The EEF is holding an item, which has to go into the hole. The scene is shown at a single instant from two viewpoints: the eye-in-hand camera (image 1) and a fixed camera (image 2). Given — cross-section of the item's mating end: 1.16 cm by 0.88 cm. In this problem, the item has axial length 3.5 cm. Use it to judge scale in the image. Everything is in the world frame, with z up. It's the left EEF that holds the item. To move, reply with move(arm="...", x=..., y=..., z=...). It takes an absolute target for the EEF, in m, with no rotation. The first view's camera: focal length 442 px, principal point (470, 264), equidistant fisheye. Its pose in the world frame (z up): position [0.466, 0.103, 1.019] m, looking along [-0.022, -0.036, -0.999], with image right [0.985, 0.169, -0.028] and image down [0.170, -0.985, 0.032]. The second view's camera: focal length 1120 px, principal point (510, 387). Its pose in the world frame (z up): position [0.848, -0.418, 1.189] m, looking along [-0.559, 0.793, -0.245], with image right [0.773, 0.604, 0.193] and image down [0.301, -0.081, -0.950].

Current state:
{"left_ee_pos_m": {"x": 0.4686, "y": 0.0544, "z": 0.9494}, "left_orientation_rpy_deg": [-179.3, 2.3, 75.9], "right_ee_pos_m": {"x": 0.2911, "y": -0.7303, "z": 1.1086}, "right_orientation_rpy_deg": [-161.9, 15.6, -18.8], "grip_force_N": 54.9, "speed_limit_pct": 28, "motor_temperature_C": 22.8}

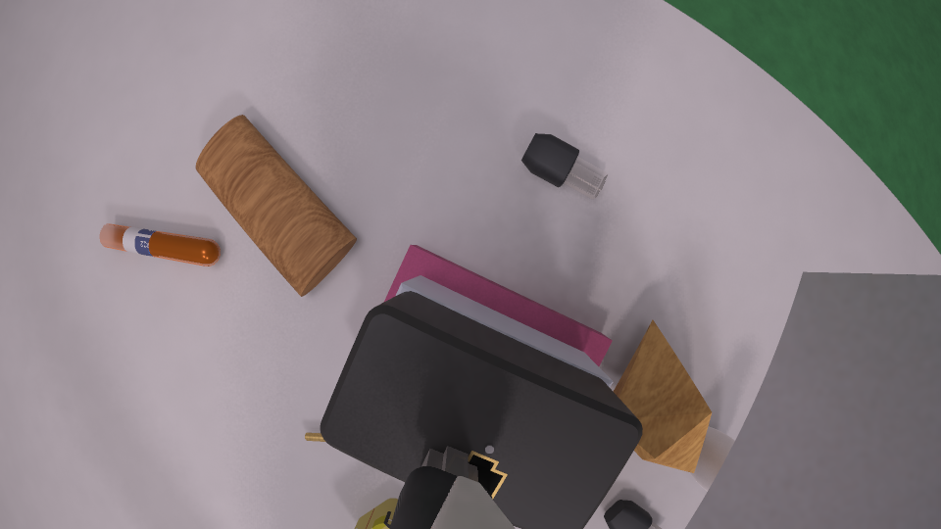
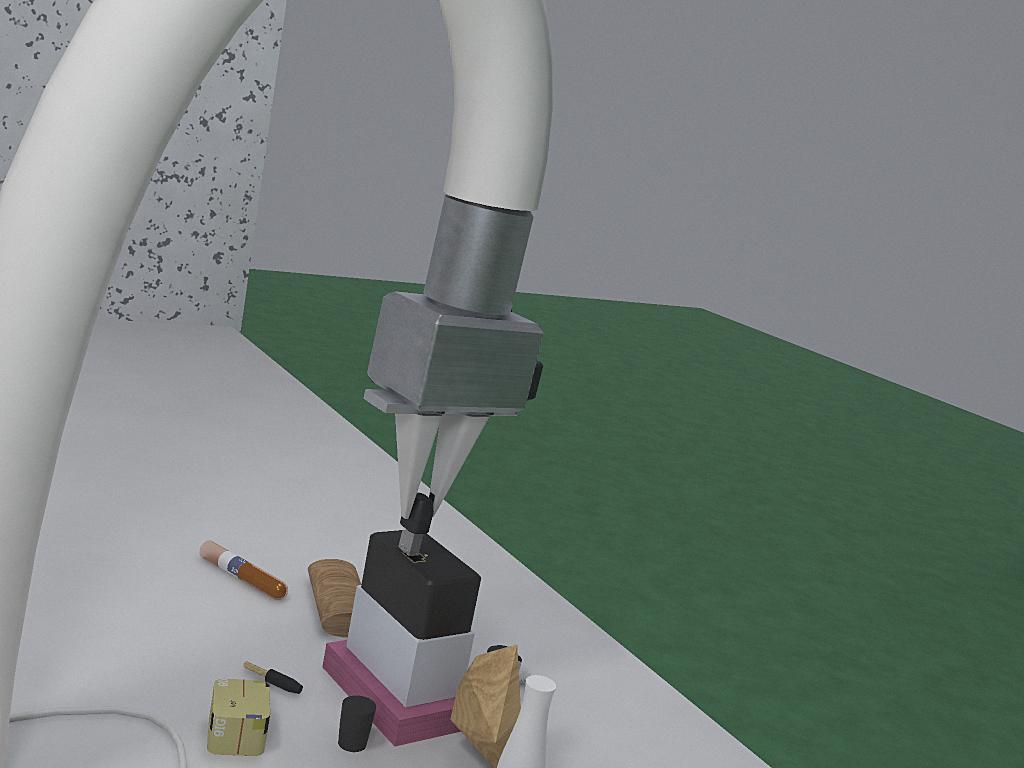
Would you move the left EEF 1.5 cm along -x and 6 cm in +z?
move(arm="left", x=0.4536, y=0.0544, z=1.0094)
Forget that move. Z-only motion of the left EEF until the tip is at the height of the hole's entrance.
move(arm="left", x=0.4686, y=0.0544, z=0.9489)
